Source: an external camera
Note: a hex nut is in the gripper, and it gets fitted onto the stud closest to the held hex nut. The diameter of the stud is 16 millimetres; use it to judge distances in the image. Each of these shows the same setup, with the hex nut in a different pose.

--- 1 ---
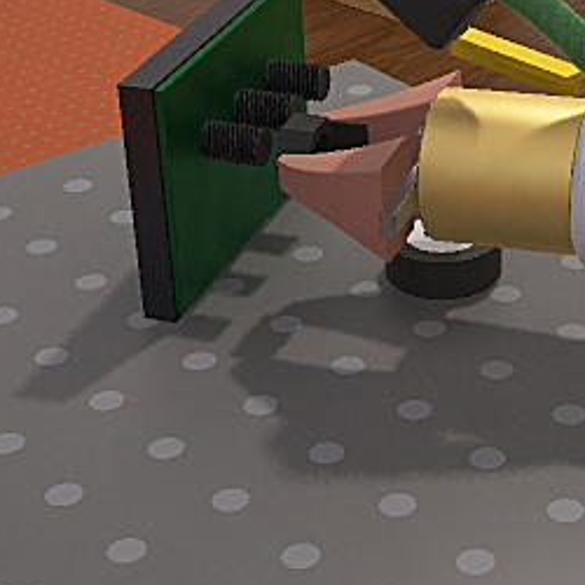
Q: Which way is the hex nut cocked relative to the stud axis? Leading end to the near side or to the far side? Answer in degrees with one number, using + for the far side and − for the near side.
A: 0
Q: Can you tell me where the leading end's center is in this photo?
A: [289, 149]

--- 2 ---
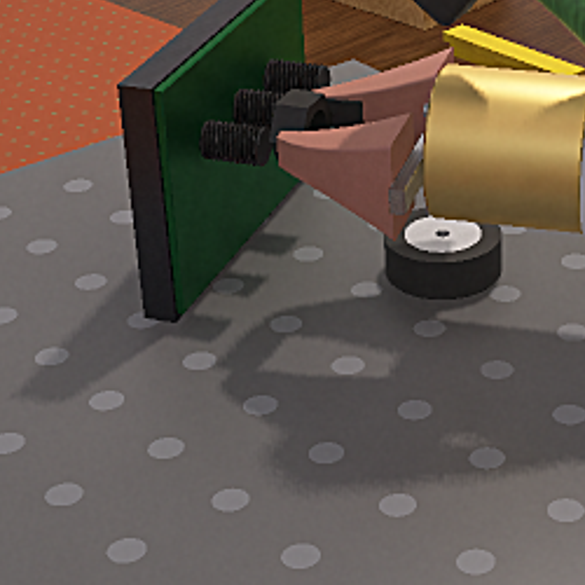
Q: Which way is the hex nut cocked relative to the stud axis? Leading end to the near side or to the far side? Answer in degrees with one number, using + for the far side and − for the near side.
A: 3
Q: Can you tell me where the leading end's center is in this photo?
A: [285, 126]

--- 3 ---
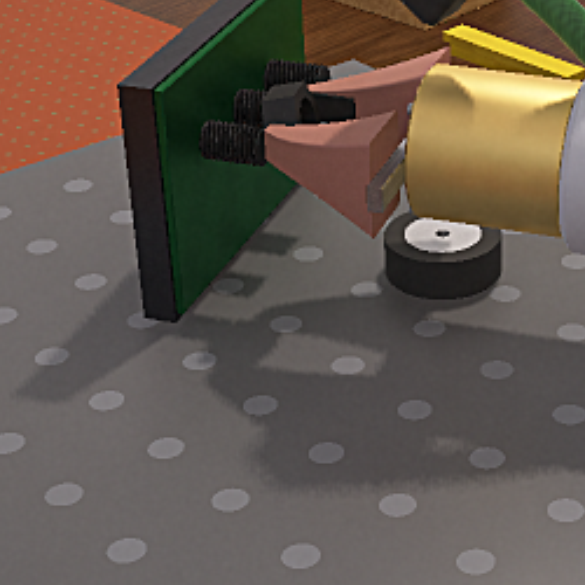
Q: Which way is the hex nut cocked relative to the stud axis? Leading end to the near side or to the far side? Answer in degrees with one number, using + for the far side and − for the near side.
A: 0
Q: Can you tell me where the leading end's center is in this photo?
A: [275, 124]

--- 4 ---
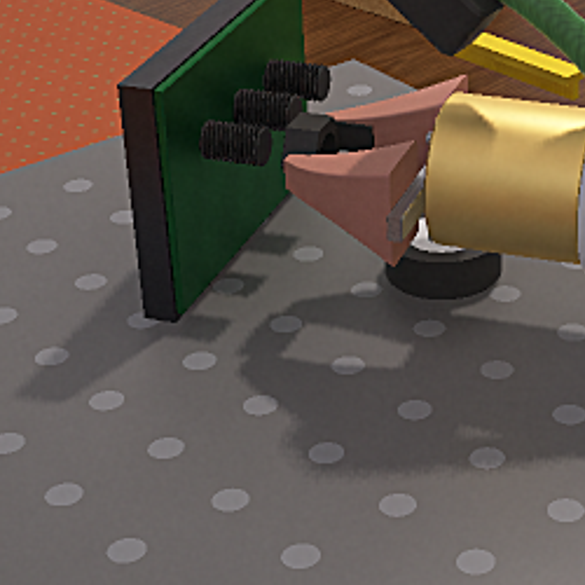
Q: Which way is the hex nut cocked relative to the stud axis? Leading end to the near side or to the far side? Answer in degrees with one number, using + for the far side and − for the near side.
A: 0
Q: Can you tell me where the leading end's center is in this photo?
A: [295, 149]

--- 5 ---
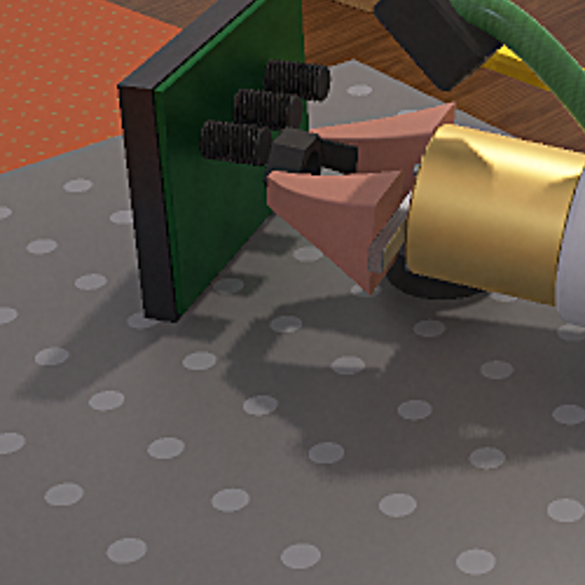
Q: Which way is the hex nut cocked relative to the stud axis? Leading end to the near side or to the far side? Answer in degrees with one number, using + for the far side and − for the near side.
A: -2
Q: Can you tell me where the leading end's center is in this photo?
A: [277, 163]

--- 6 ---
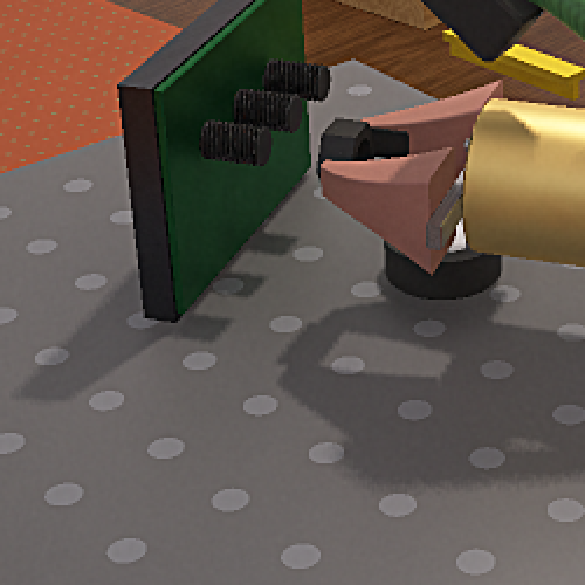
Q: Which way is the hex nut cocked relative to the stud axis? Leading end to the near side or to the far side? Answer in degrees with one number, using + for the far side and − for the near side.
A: 0
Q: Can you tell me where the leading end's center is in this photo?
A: [330, 155]
